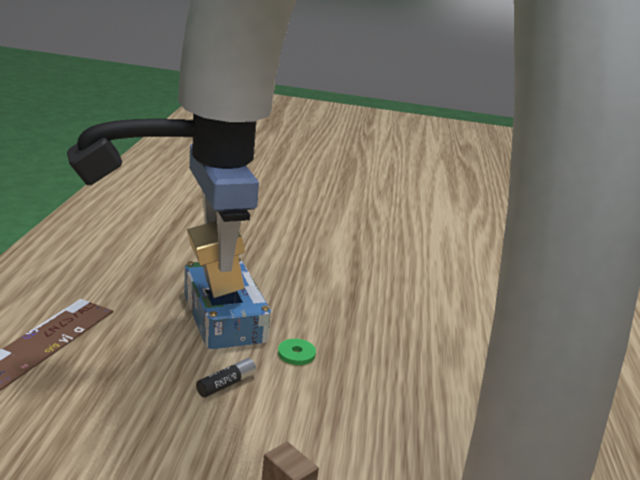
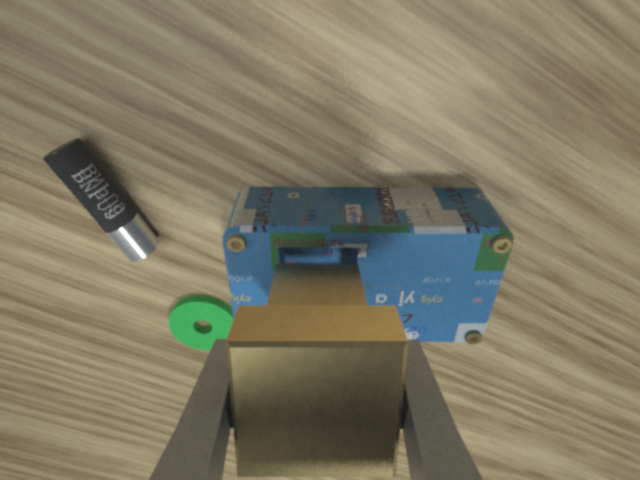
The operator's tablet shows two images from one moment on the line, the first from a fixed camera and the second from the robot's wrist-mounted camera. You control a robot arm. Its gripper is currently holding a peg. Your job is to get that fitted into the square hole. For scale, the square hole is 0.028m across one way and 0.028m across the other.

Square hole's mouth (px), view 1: (223, 296)
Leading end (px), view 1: (225, 286)
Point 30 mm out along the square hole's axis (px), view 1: (225, 266)
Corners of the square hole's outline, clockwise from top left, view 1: (204, 289), (234, 286), (243, 302), (211, 305)
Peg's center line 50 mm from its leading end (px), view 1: (214, 237)
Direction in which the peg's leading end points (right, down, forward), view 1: [0.11, 0.86, 0.50]
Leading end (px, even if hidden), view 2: (316, 299)
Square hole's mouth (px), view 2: (318, 278)
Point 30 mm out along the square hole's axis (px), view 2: (318, 339)
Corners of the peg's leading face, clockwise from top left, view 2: (279, 266), (354, 266), (351, 330), (281, 330)
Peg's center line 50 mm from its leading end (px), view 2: (316, 400)
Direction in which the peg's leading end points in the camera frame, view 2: [-0.01, -0.35, 0.94]
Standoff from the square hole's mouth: 10 mm
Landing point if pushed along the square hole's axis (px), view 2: (317, 280)
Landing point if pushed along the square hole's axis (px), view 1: (224, 296)
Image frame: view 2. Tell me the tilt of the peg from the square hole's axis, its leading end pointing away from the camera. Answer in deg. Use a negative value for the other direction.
+13.5
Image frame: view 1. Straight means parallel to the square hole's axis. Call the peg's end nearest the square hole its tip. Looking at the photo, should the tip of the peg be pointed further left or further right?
It should be pointed further left.
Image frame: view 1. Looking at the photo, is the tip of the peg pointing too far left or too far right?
It's pointing too far right.
